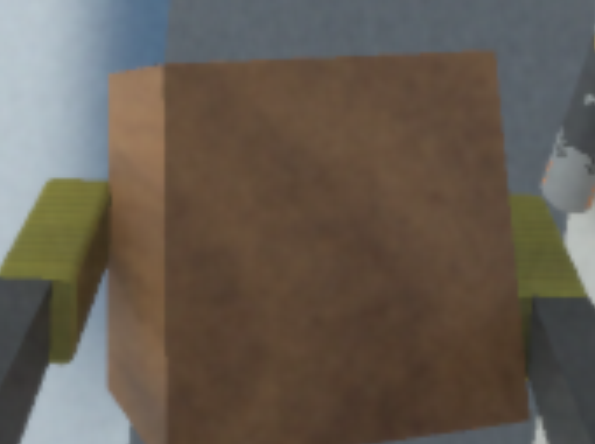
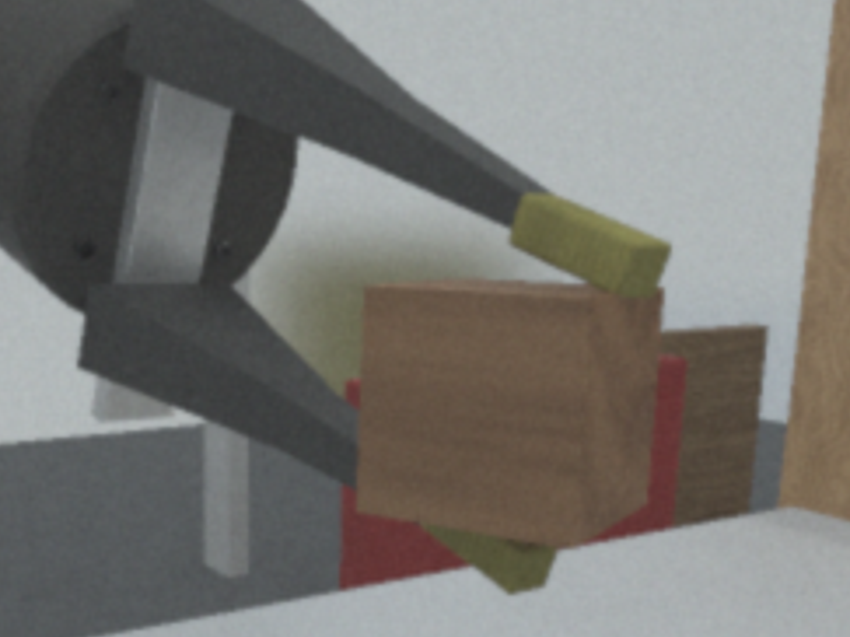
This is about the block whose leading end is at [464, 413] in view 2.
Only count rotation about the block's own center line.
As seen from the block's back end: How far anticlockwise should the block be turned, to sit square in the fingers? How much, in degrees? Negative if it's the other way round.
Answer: 17
